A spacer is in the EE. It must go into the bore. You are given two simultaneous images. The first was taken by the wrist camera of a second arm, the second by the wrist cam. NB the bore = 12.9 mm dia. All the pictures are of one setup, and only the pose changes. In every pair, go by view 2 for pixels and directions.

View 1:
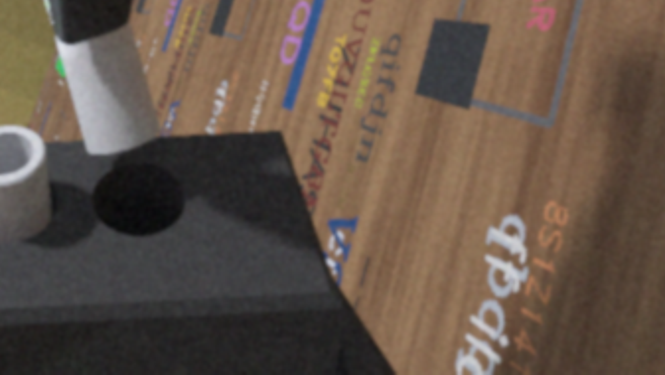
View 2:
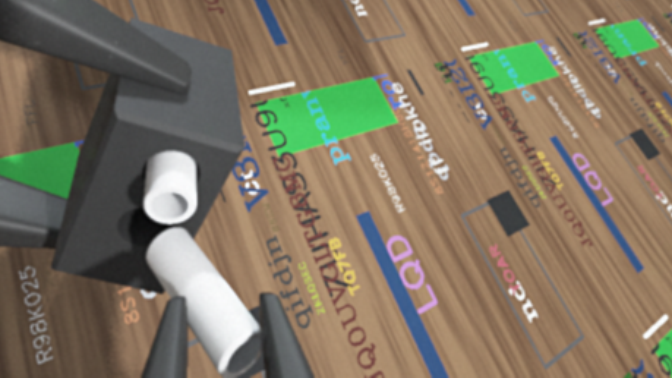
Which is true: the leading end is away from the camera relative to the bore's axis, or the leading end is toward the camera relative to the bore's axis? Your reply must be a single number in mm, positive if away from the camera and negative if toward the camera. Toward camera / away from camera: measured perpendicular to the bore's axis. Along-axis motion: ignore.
0.1

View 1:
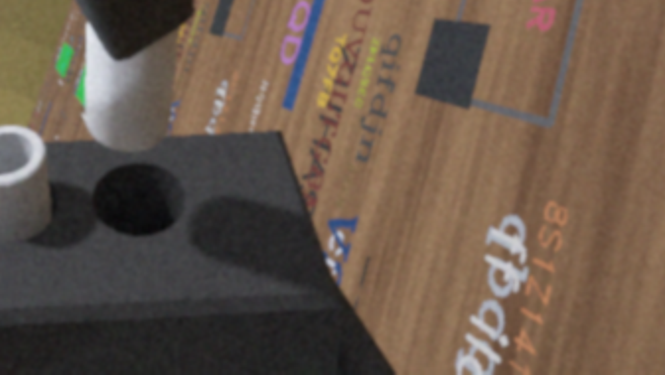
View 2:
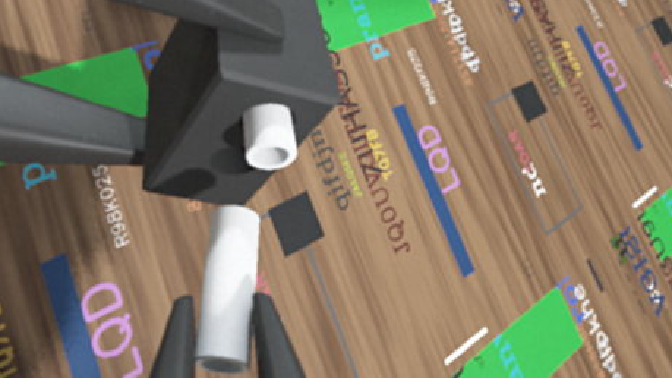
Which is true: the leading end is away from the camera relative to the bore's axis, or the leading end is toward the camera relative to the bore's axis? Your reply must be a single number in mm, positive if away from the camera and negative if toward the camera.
-1.7

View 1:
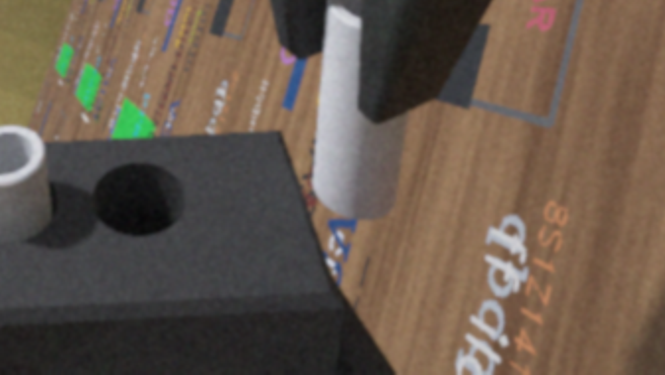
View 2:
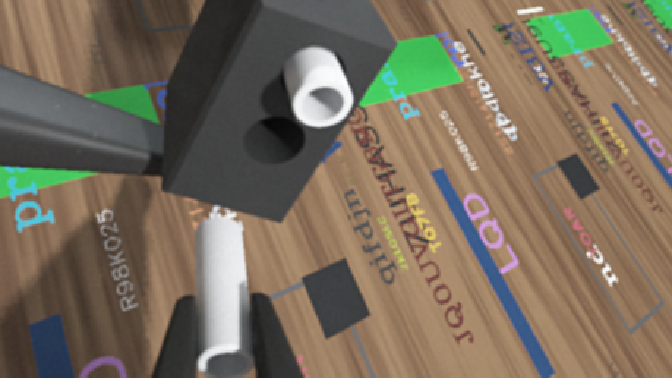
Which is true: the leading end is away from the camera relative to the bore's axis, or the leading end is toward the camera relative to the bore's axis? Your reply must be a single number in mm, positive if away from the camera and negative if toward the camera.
25.4

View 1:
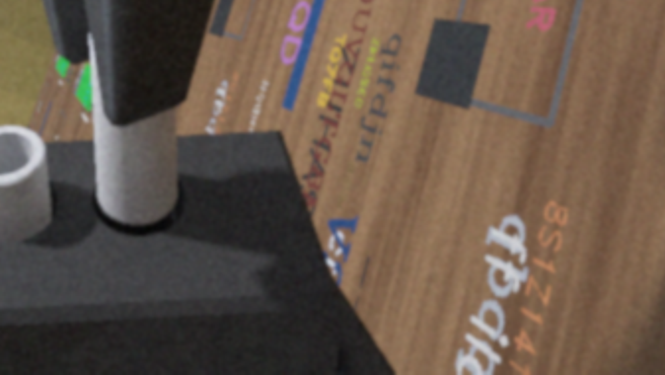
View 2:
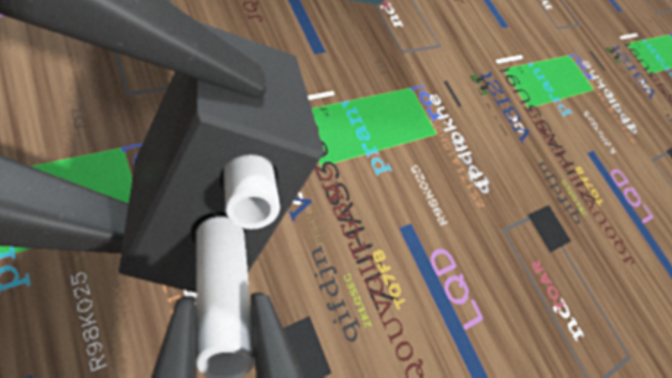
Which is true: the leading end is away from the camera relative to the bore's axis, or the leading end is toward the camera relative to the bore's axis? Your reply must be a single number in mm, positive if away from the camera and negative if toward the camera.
0.0

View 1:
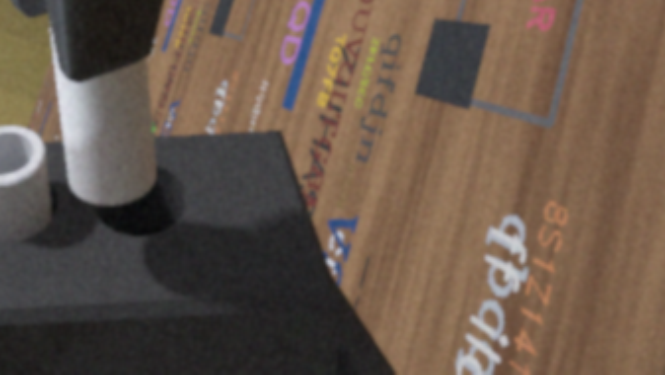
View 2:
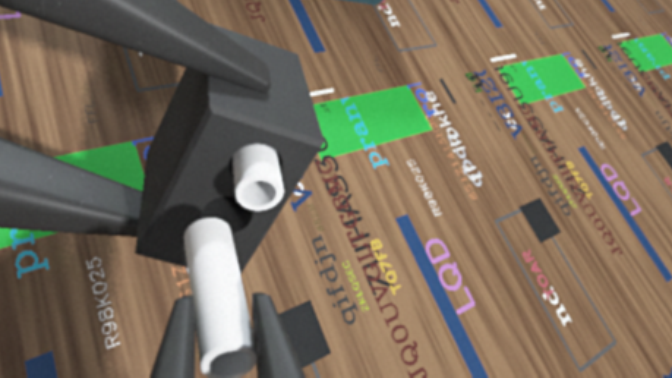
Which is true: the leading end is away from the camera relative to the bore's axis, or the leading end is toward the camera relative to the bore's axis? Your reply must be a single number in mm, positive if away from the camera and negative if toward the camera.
-6.0
